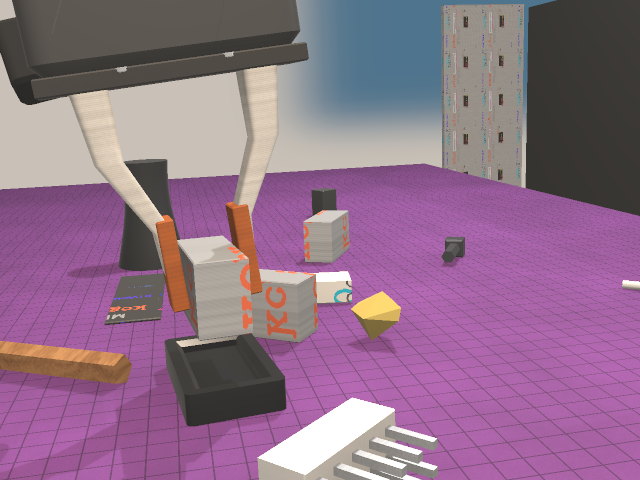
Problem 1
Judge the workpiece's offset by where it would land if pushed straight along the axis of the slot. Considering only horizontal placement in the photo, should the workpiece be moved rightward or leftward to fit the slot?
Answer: It should be moved rightward.

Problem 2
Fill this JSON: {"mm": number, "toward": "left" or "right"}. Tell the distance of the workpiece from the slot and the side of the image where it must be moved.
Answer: {"mm": 1, "toward": "right"}
